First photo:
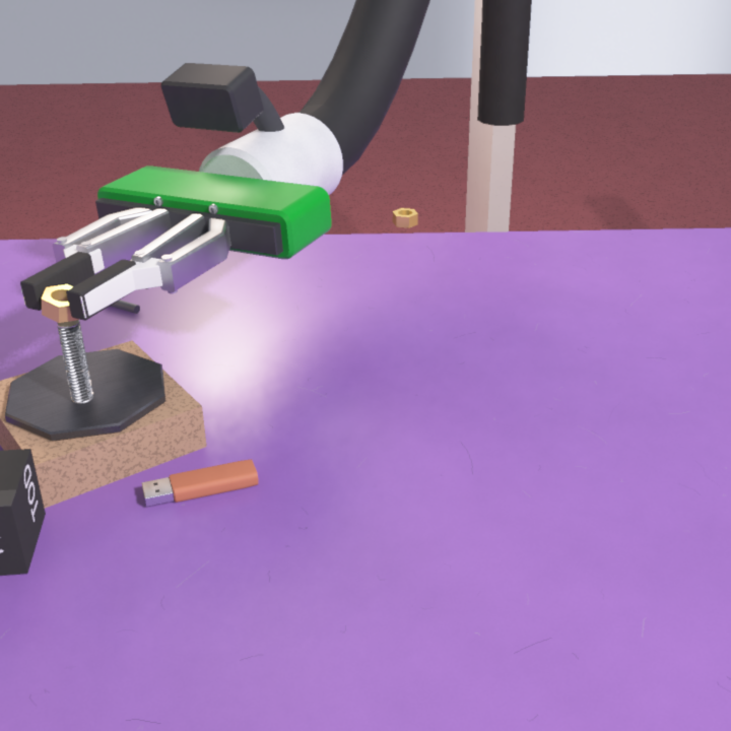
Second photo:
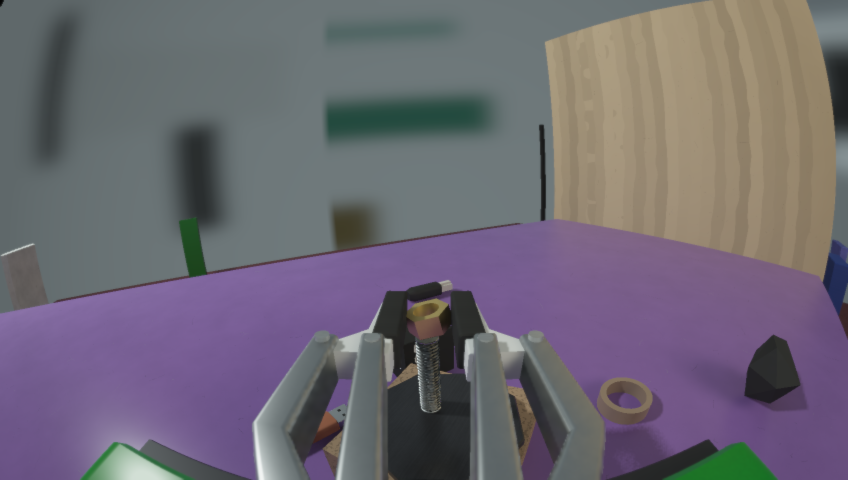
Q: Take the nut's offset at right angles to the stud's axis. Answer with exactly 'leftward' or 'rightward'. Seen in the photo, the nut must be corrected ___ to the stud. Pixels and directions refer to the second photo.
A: leftward
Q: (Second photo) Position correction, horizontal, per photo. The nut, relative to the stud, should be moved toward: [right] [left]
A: Left
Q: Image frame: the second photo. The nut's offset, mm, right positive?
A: 1.9 mm
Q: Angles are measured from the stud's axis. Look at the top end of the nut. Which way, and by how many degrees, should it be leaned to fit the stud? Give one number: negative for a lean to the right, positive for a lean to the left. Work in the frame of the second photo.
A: -12°
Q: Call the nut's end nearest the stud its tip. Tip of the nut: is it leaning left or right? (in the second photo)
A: Right.
